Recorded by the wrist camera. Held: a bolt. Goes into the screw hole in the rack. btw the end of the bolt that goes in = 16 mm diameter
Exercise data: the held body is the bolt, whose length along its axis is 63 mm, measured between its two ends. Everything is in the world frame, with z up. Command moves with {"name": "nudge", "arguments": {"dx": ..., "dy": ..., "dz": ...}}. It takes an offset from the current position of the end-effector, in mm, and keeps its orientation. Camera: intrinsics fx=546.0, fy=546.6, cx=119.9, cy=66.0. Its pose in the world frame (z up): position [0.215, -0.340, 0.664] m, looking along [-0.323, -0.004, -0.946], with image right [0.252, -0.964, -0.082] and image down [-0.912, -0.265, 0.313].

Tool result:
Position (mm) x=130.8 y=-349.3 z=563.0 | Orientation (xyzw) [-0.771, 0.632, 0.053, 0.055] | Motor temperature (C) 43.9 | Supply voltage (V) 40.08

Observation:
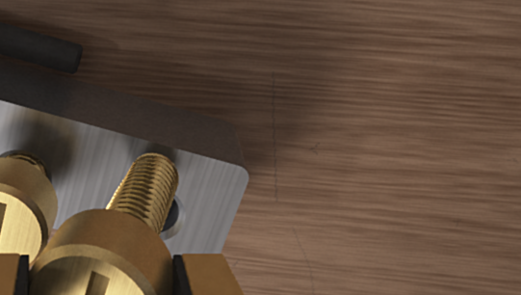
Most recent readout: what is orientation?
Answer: [-0.771, 0.632, 0.053, 0.055]
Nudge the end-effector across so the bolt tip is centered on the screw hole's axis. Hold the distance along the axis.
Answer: {"name": "nudge", "arguments": {"dx": -16.7, "dy": -4.1, "dz": 0.0}}
